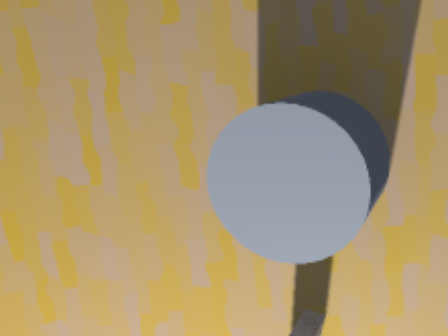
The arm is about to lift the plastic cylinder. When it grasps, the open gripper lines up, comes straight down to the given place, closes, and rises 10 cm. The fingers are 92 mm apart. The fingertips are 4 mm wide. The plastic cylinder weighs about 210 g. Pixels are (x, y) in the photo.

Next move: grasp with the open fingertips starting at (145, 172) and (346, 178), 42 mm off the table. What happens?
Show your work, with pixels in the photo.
Way in: a finger hits the plastic cylinder at (336, 184).
Answer: A finger hits the plastic cylinder on the way in.
